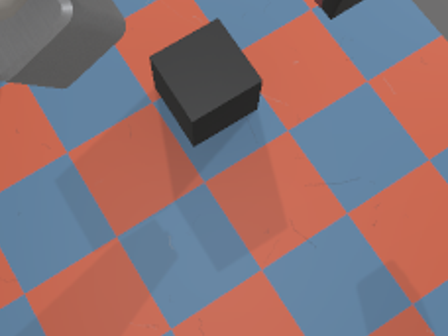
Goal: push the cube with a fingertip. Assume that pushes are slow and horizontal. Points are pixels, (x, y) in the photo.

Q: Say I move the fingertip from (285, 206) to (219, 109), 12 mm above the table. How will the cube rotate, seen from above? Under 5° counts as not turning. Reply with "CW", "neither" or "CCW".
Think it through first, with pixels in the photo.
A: In the photo, it goes mostly up.
The center of mass is at (205, 84).
The push's line passes through the center of mass.
Pushing up, through the center of mass, slides it with almost no turn.
Answer: neither
